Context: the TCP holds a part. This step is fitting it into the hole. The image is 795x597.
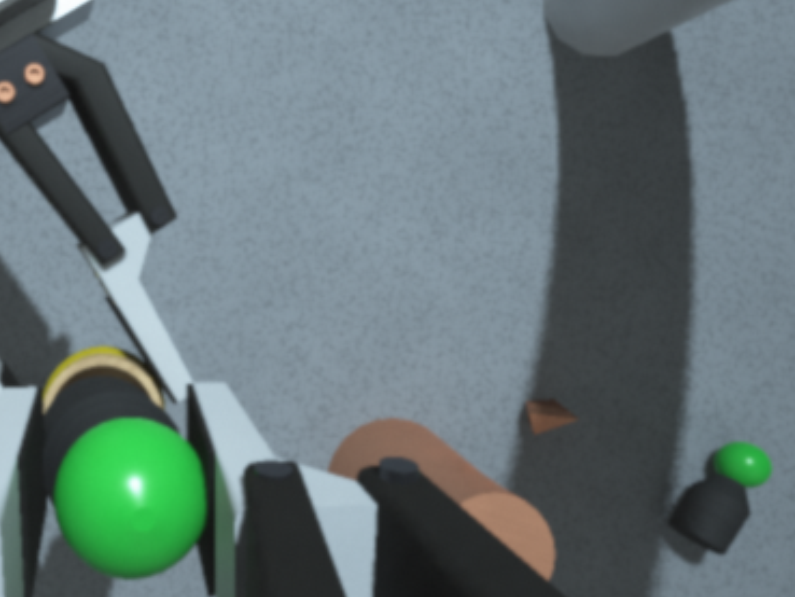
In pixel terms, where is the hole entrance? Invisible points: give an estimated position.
(102, 418)

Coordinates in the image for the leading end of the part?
(100, 436)

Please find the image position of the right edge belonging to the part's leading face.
(158, 435)

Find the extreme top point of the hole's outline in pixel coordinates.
(102, 365)

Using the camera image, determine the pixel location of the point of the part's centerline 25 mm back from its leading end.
(115, 465)

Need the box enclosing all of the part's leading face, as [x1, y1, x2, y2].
[41, 378, 158, 495]

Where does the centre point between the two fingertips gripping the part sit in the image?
(116, 445)

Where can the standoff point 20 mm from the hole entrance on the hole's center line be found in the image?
(101, 431)

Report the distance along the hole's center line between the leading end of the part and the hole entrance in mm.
Can't tell exactly when looking along the axis: about 16 to 35 mm. A look from the side would settle it.

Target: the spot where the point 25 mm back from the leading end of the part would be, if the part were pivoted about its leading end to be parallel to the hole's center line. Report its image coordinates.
(98, 461)

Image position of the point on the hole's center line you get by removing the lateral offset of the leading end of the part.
(100, 437)

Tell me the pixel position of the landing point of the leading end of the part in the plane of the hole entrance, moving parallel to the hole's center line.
(102, 418)

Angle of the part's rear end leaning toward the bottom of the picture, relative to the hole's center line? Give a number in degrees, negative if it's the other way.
1

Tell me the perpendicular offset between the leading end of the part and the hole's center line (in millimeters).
0.0 mm
